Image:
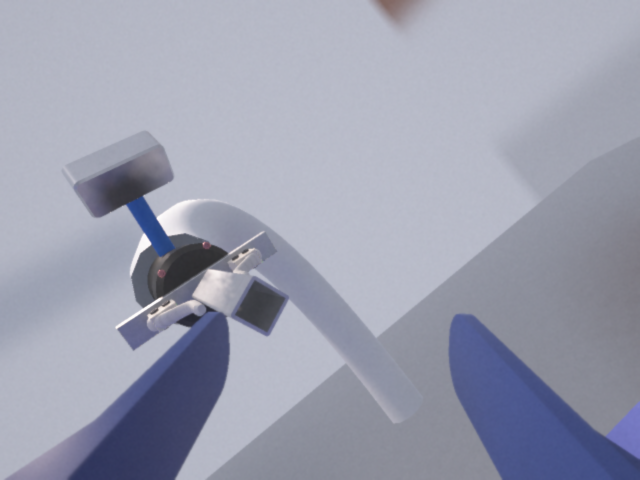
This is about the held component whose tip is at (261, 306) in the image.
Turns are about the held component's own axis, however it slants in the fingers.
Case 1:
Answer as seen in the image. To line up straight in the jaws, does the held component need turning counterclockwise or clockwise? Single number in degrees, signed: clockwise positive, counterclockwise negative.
26
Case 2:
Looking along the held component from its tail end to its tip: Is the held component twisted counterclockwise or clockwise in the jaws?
clockwise
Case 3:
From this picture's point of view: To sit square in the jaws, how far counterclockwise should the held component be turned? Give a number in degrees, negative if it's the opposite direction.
-26
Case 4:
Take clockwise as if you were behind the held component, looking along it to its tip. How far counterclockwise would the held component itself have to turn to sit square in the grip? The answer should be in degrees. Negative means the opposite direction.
26
